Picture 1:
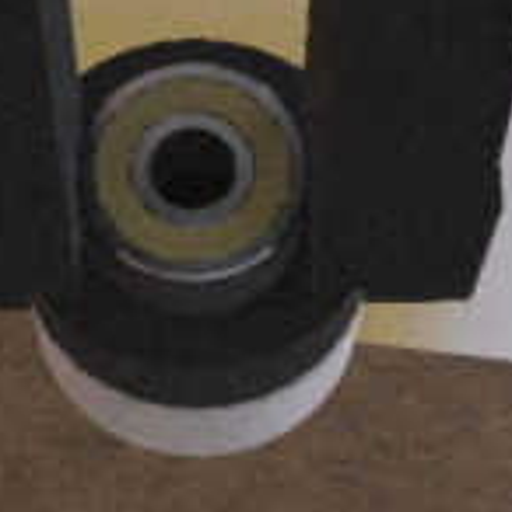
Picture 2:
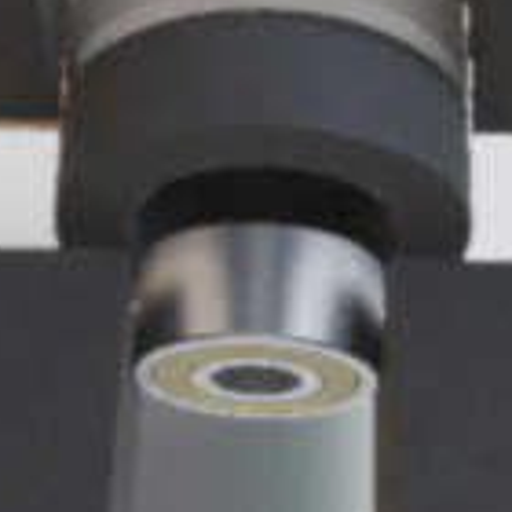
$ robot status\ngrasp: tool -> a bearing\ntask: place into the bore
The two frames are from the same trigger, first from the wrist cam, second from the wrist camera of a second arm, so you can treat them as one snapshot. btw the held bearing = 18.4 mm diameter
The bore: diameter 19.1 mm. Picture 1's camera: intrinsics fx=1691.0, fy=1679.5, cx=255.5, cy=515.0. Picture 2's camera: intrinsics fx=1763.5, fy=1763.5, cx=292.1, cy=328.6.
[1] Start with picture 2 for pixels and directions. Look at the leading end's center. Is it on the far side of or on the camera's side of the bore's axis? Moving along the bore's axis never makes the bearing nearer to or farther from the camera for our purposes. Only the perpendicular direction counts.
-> far side

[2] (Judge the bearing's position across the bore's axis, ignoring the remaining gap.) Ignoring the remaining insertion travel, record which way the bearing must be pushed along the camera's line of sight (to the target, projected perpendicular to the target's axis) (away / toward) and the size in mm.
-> Toward, 2.1 mm

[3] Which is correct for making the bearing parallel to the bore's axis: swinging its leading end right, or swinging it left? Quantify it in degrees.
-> left, 1°

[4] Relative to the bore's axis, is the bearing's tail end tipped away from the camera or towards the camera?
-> away
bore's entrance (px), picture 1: (195, 198)
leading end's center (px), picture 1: (195, 209)
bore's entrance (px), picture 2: (262, 236)
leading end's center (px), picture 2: (261, 274)
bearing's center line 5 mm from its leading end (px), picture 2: (258, 336)
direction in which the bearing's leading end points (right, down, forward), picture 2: [0.04, -0.94, 0.35]
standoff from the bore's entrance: 2.1 mm
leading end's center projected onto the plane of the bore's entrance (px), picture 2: (261, 249)
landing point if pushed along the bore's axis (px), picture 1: (195, 221)

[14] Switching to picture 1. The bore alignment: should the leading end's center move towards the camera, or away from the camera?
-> away
